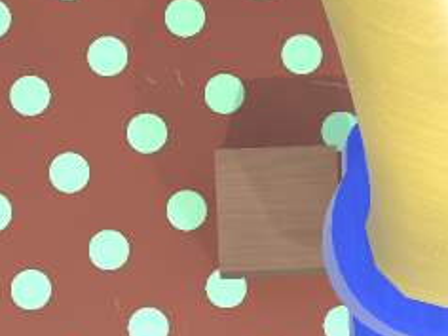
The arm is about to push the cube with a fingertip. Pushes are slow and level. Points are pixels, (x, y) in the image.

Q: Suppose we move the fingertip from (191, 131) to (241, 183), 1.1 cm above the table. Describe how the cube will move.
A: It slides along with almost no turn.
